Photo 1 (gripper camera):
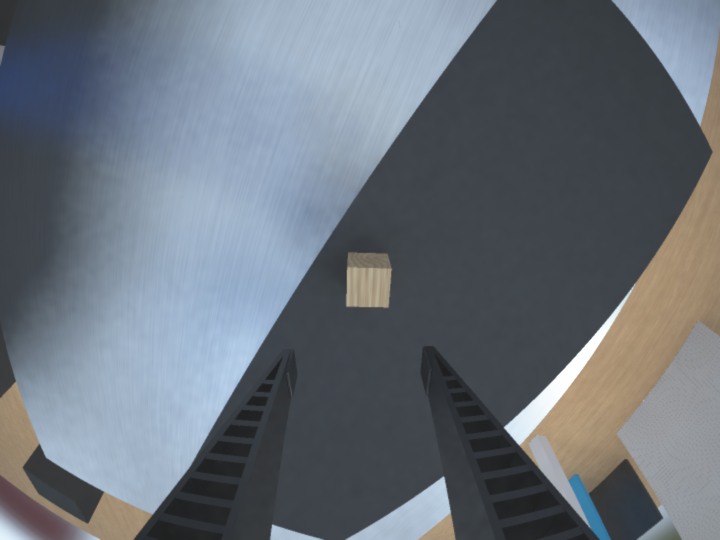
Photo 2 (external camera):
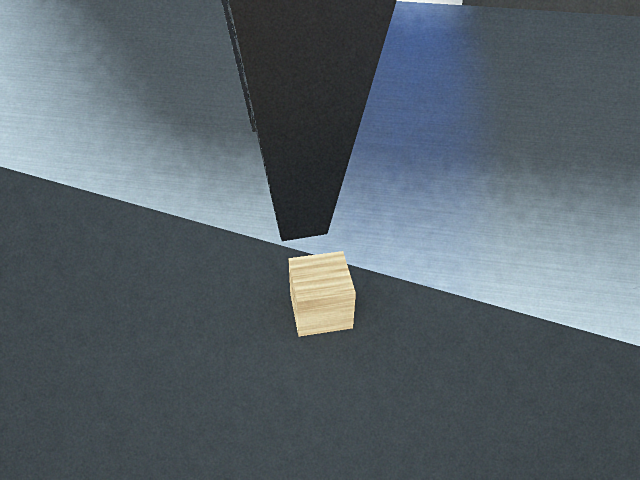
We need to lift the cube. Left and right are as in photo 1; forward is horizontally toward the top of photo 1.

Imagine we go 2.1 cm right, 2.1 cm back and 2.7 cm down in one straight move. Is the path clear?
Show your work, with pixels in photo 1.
Path of the gripper's tip: (358, 361) to (397, 360)
Height above the table: 7.3 cm to 4.6 cm
Nothing is in the way.
Answer: Yes.
